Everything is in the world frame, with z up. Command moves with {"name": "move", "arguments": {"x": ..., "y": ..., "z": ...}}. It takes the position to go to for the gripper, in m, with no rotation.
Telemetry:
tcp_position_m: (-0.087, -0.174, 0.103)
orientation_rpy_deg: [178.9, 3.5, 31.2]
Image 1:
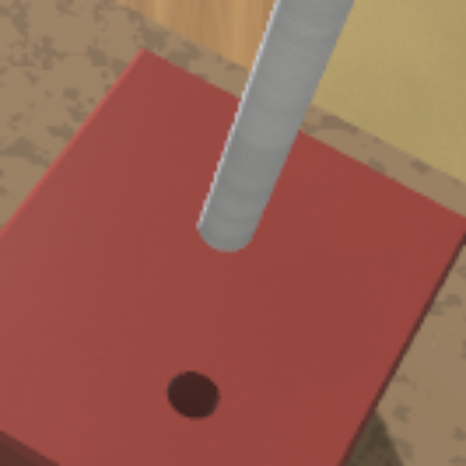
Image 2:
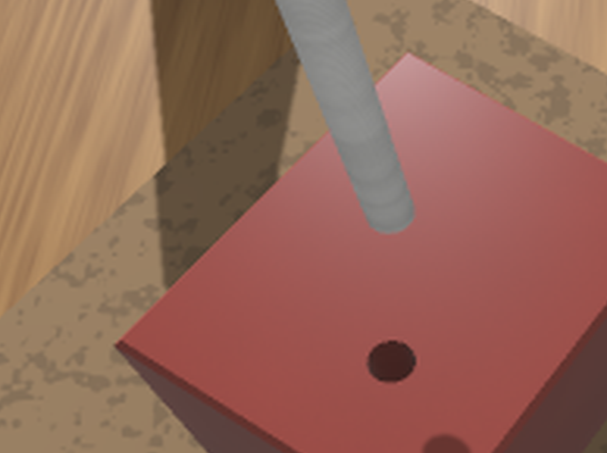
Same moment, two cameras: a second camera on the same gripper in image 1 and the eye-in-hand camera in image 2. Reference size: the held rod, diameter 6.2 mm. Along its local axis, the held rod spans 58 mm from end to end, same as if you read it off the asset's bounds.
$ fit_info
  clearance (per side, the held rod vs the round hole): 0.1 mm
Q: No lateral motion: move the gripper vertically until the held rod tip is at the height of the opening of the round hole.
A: {"name": "move", "arguments": {"x": -0.087, "y": -0.174, "z": 0.090}}
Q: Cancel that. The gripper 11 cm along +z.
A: {"name": "move", "arguments": {"x": -0.087, "y": -0.174, "z": 0.213}}
